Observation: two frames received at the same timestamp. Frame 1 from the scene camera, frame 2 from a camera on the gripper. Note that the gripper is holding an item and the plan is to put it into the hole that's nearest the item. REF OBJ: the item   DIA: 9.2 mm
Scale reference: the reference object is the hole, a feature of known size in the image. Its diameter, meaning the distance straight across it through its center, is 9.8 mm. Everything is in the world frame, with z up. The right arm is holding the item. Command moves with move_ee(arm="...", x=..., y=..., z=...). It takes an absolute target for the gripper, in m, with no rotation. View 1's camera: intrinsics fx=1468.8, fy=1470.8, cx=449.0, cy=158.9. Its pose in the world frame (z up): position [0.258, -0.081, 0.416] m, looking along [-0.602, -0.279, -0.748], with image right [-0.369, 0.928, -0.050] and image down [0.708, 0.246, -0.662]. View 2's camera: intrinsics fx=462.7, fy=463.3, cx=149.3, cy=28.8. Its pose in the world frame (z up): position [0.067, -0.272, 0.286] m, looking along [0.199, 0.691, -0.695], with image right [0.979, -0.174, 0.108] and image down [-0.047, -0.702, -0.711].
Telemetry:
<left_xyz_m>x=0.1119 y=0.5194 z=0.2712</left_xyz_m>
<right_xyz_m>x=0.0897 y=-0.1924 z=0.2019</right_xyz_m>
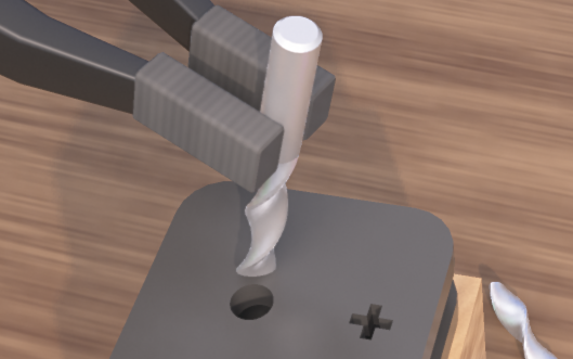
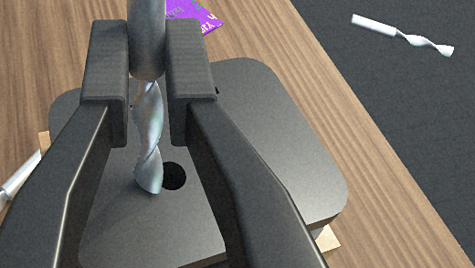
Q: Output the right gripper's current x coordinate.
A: 0.0897 m
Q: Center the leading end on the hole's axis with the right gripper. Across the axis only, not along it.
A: move_ee(arm="right", x=0.0976, y=-0.1897, z=0.2019)
